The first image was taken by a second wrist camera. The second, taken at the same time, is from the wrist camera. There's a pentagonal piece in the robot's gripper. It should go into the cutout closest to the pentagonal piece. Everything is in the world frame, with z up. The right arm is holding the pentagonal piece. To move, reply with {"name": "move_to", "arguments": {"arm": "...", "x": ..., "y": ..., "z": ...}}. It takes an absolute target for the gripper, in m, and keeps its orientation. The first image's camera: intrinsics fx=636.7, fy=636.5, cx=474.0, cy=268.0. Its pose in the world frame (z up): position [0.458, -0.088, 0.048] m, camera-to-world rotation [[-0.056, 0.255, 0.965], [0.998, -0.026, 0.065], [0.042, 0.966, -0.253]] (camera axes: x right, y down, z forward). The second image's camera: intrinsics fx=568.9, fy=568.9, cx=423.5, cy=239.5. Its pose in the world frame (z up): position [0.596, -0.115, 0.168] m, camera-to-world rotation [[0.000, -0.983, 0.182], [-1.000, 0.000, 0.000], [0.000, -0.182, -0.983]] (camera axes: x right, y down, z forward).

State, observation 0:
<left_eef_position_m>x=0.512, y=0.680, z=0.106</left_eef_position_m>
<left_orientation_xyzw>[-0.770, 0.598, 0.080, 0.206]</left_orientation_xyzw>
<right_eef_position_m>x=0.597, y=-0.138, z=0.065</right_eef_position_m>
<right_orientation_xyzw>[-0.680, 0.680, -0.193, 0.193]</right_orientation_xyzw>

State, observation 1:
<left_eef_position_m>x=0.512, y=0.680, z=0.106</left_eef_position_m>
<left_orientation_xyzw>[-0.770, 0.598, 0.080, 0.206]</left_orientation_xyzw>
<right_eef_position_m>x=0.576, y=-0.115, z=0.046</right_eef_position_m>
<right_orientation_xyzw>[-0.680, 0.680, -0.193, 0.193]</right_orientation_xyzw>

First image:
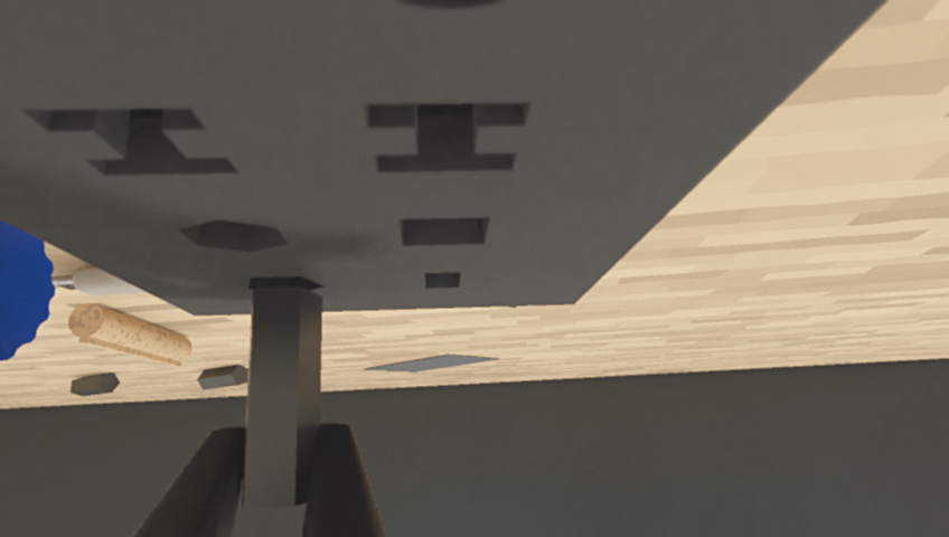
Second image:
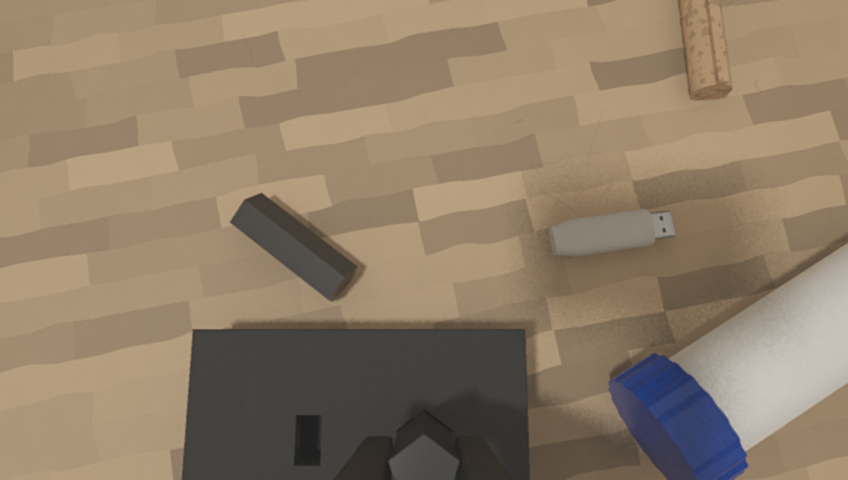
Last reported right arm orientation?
[-0.680, 0.680, -0.193, 0.193]
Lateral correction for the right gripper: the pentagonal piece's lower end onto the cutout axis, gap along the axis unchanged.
{"name": "move_to", "arguments": {"arm": "right", "x": 0.576, "y": -0.115, "z": 0.046}}
